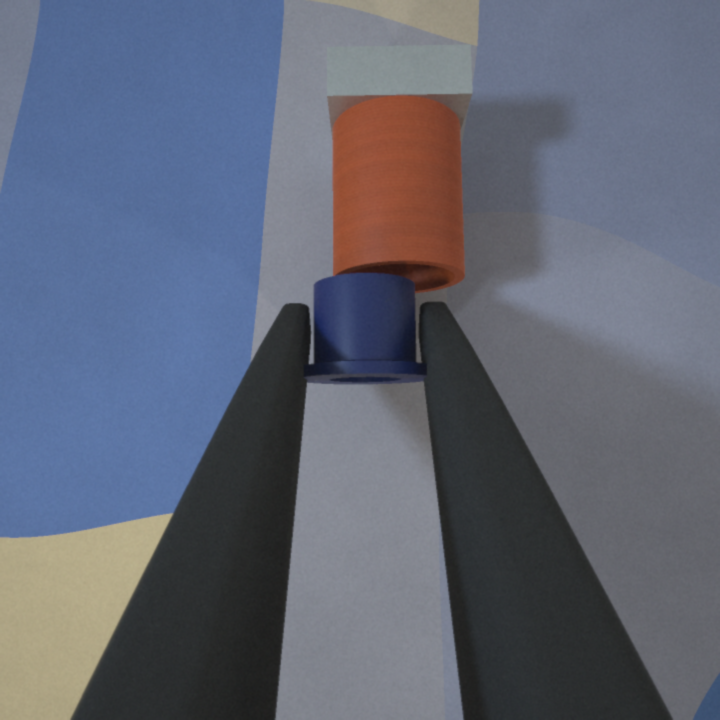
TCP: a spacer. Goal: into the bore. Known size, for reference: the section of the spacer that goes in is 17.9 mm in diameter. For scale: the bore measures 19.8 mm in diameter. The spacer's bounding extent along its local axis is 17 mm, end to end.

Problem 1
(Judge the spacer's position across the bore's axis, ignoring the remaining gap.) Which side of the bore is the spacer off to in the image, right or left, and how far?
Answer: Left, 6.1 mm
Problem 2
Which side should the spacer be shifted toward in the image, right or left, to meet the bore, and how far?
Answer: Right, 6.1 mm
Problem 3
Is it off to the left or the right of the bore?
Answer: left
